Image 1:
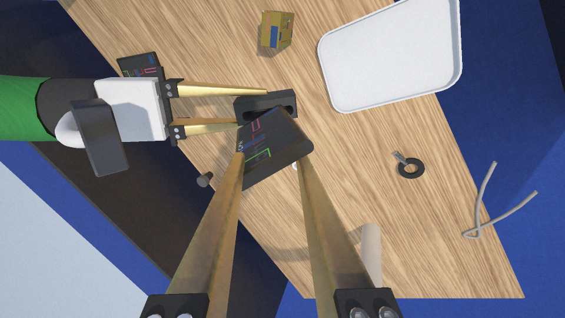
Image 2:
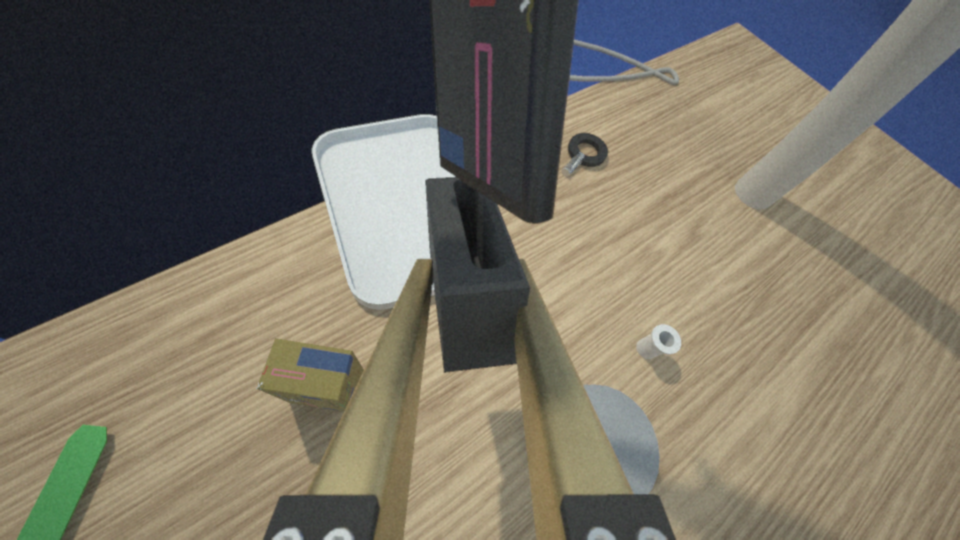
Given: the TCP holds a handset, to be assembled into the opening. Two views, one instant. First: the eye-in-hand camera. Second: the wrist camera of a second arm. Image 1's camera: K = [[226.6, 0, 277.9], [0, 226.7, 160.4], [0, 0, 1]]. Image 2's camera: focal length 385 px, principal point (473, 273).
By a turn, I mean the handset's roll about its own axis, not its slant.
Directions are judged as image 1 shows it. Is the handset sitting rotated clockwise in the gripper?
no
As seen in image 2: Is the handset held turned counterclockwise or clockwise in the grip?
counterclockwise
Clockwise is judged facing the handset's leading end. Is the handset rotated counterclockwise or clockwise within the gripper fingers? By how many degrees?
clockwise, 29°
